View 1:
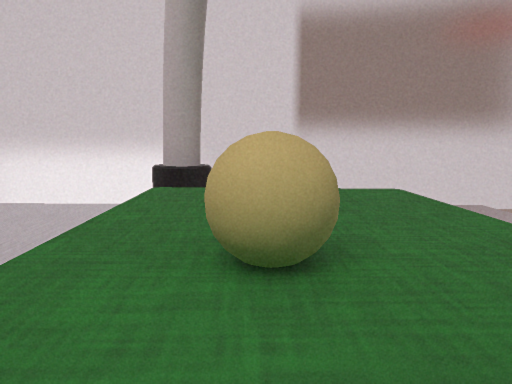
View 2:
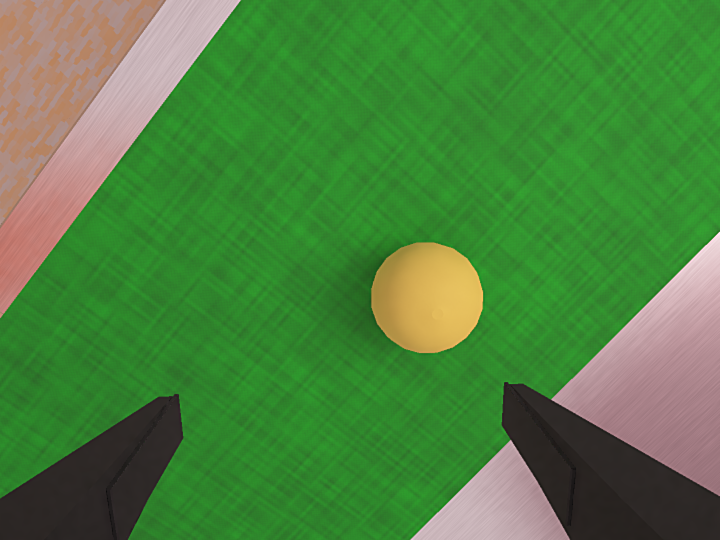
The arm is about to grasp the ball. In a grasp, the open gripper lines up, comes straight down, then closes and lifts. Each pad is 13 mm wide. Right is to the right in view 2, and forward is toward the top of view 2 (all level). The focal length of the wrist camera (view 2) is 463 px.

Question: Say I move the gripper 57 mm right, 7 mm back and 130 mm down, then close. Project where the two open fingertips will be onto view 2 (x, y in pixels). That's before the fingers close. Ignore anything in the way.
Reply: (366, 302) and (521, 298)

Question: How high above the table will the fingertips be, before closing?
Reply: 39 mm

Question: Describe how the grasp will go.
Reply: It's held firmly, and lifts cleanly.
